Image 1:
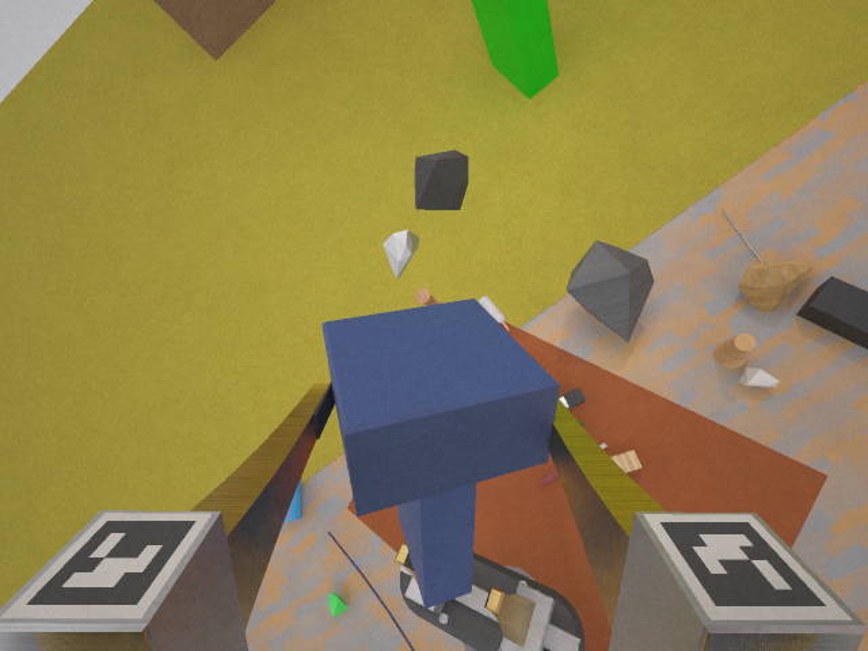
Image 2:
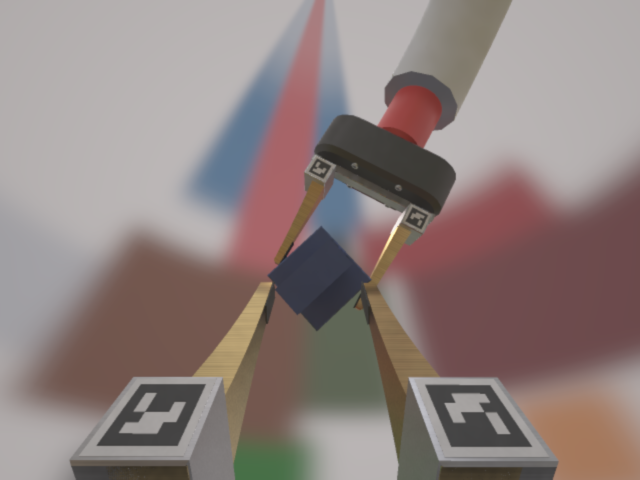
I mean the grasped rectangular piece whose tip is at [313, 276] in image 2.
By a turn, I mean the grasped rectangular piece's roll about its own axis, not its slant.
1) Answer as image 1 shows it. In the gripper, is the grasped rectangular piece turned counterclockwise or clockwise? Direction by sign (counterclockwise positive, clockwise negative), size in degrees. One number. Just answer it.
18
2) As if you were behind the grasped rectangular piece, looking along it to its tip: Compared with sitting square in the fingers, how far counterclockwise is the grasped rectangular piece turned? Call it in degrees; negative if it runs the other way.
18
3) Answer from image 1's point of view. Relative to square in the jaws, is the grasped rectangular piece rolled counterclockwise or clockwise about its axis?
Counterclockwise
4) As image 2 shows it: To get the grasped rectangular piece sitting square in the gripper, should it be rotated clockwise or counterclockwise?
Counterclockwise
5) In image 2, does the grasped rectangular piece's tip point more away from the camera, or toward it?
Toward
